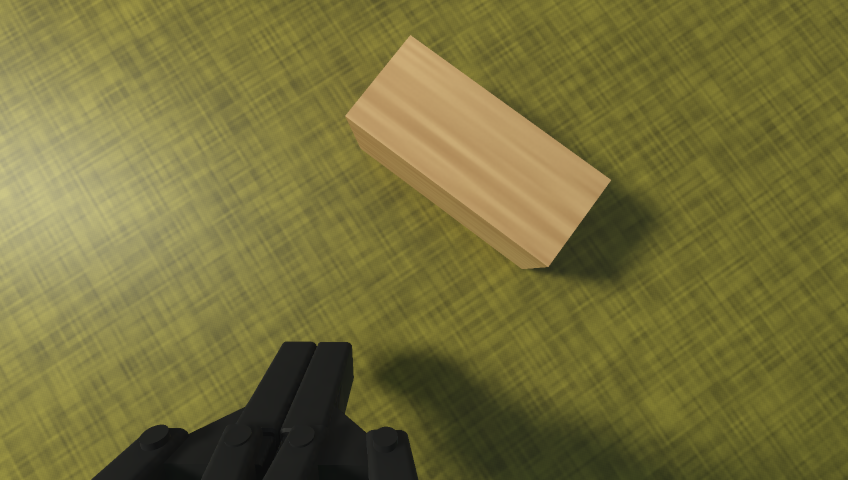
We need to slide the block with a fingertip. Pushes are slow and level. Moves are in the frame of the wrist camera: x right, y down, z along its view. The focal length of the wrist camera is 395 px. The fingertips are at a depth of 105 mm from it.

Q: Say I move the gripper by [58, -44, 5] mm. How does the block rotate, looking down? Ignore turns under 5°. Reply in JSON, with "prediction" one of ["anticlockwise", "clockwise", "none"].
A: {"prediction": "anticlockwise"}

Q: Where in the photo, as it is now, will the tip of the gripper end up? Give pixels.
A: [534, 197]

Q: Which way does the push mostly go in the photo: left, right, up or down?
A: right

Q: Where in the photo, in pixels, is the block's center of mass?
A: [471, 162]
